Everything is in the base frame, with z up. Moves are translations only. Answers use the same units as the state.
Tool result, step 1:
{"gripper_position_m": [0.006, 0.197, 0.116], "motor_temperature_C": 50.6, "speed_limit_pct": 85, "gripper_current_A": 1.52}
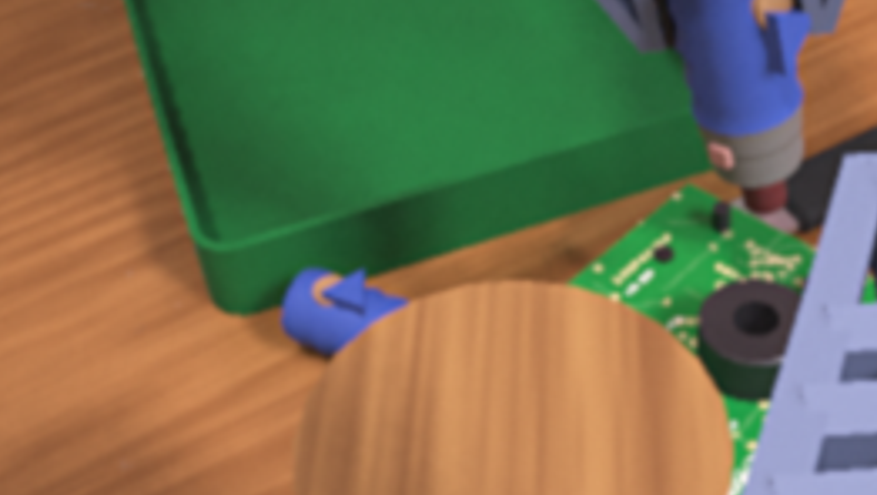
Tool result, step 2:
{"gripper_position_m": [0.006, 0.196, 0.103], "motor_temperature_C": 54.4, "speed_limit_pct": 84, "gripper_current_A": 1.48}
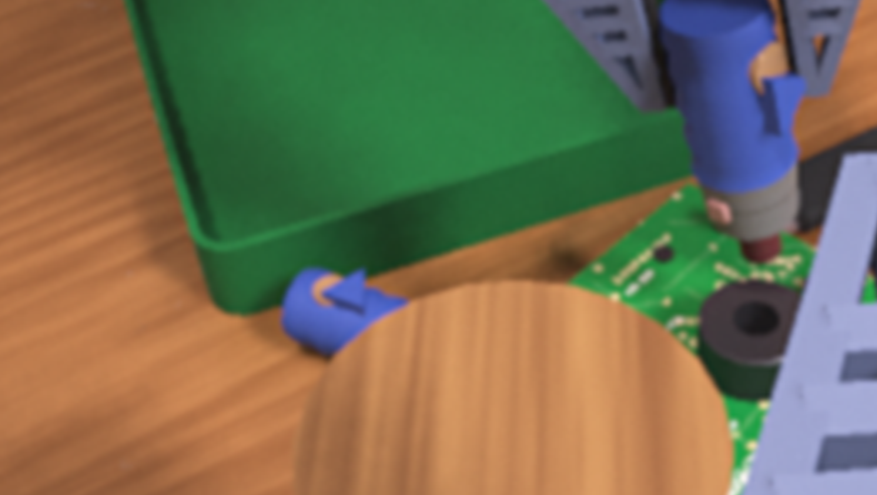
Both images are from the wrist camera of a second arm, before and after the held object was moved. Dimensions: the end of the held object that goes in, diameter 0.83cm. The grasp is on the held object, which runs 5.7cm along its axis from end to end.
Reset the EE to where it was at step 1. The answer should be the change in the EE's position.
[0.000, 0.001, 0.013]
